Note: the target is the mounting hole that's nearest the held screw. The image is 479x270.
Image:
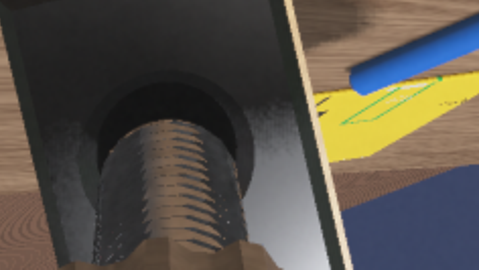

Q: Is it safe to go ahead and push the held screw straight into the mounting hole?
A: Yes. It's lined up and straight, so slide it straight in.
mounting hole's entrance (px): (167, 157)
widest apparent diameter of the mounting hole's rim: 144 px
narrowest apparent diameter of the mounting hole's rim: 138 px
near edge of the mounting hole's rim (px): (163, 87)
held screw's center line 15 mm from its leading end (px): (170, 242)
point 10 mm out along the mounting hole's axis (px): (168, 190)
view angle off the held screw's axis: 21°
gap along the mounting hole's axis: 8.4 mm
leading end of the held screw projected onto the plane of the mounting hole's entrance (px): (167, 157)
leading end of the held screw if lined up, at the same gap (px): (168, 184)
